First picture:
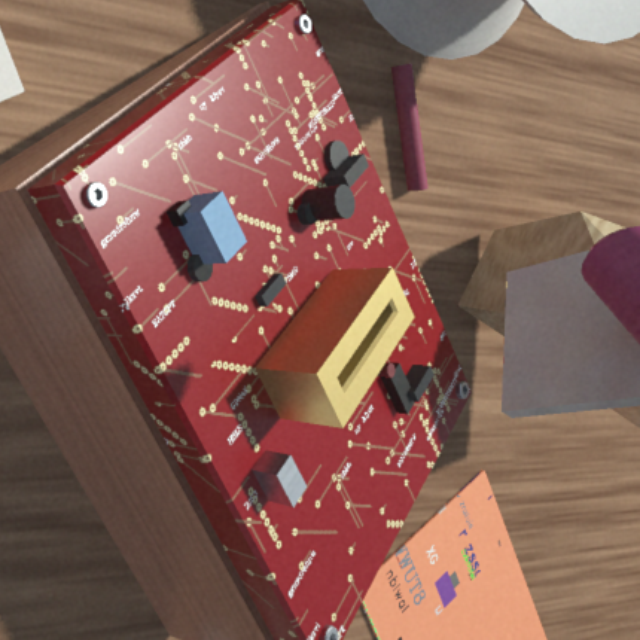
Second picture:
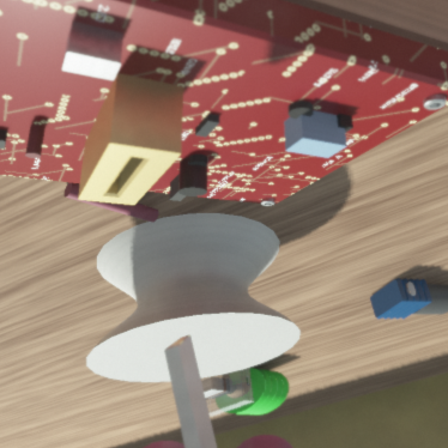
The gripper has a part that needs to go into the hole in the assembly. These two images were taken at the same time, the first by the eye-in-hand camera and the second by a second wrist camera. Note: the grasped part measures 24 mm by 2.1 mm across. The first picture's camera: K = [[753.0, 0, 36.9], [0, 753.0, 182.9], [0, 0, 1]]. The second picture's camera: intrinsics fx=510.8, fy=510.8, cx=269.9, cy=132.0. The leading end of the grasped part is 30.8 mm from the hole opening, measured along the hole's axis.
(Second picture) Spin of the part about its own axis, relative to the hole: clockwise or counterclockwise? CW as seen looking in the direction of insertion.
counterclockwise
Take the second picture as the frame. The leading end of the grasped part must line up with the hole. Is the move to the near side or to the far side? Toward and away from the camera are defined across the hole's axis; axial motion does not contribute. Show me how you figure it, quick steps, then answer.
The second picture: leading end at [178, 340], hole at [124, 179]
The first picture: leading end at [507, 341], hole at [369, 343]
Let g be the gap along the axis, d the offset away from the second picture's camera, and s the offset to the right in the second picture
s ≈ 11.6 mm
In the second picture it looks 26.7 mm out along the axis: 0.95 g + 0.32 d - 0.02 s = 26.7
In the first picture it looks -1.4 mm across the axis (down is positive): -0.8 d - 0.6 s = -1.4
Solving: g = 30.7 mm, d = -7.0 mm
Answer: far side
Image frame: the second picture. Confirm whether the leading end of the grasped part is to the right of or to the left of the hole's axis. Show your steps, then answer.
Leading end at [178, 340], hole at [124, 179]
Gap along the axis ≈ 30.8 mm
Pushed straight in, it lands at [184, 169]
Its miss has a component of 60.2 px right
Scale that way ≈ 5.18 px/mm
Offset = 60.2 / 5.18 = 11.6 mm
Answer: right
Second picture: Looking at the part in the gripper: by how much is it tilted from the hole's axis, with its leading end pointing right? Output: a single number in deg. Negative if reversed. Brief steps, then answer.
Leading end at [178, 340]
10 mm back along its center line: [193, 403]
If it were straight, that would be at [176, 407]
The difference has a component of 16.7 px right
At about 6.22 px/mm, that's 16.7 / 6.22 = 2.7 mm
Its tail end leans asin(2.7 / 10) = 16° that way, so its leading end points left
Answer: -16
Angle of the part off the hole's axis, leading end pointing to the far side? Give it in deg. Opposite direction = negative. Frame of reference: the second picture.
-4
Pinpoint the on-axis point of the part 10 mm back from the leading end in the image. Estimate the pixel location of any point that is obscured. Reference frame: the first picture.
[574, 329]
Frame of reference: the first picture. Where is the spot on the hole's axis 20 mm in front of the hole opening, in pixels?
[476, 349]
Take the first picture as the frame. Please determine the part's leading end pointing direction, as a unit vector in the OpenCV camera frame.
[-0.43, 0.35, 0.83]
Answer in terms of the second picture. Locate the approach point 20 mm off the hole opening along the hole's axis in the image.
[115, 281]
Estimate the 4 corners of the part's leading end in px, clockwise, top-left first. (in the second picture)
[163, 349], [179, 337], [190, 334], [177, 344]
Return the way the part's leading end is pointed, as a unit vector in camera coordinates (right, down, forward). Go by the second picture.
[-0.28, -0.92, 0.28]
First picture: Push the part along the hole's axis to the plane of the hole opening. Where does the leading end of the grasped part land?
[328, 333]
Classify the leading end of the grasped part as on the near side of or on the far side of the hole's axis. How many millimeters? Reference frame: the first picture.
13.5 mm to the near side
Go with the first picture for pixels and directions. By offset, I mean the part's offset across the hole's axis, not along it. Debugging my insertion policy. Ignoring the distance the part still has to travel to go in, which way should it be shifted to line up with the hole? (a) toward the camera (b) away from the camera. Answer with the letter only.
b
